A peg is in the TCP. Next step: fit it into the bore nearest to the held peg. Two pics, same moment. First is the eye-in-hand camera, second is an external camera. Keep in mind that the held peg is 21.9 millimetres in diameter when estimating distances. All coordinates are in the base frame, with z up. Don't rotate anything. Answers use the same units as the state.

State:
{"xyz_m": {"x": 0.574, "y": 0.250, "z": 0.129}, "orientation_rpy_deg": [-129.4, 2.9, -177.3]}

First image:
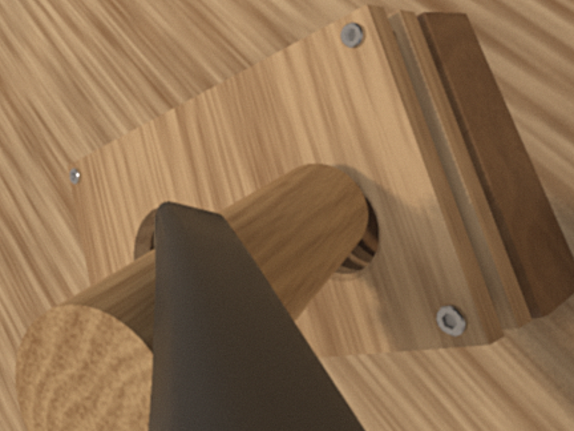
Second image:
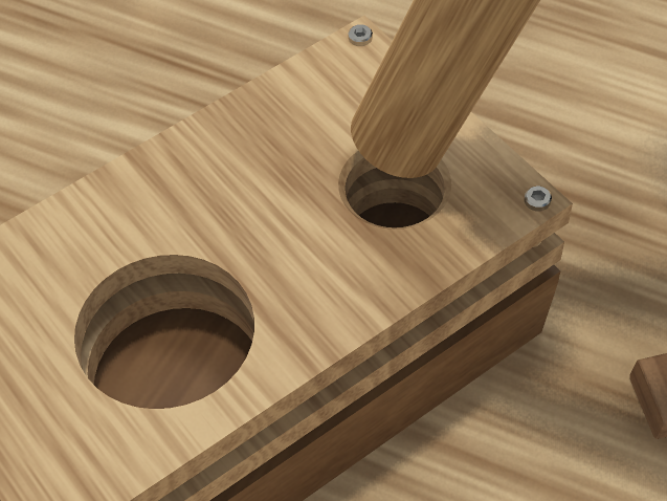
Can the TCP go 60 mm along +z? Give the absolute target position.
{"x": 0.574, "y": 0.250, "z": 0.189}
